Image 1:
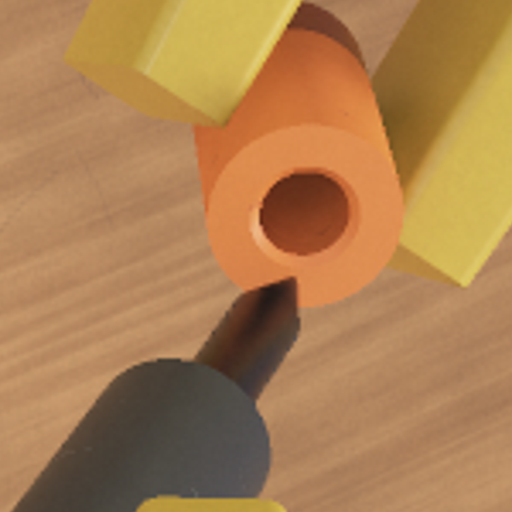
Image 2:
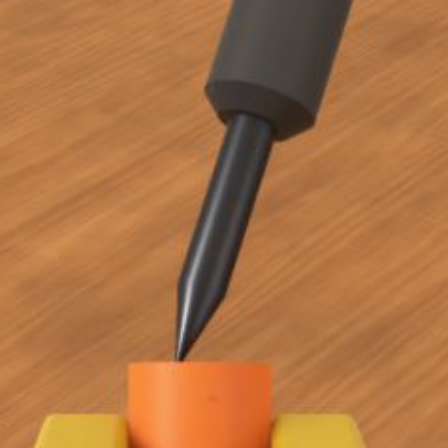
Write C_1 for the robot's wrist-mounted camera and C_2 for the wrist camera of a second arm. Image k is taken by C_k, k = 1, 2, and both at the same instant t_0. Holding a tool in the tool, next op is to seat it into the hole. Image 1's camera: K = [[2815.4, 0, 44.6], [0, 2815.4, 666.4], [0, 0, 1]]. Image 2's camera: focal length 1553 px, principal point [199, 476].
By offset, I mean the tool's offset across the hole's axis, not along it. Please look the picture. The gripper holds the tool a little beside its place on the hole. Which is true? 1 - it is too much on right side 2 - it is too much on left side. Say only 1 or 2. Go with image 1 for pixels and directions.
2
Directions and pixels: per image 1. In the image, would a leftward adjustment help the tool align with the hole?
No
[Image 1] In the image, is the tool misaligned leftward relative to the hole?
Yes
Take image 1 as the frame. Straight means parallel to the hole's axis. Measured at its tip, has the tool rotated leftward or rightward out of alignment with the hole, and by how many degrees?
Rightward, 19°
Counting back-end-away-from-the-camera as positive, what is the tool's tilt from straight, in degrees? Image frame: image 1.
-7 degrees
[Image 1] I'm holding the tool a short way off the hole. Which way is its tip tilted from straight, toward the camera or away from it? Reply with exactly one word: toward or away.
away
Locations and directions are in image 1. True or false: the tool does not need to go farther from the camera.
True
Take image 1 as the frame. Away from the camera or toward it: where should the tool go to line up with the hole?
Toward it
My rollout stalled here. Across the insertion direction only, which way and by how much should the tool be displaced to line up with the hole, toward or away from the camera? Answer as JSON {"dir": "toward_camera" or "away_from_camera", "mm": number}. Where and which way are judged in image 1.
{"dir": "toward_camera", "mm": 4.2}
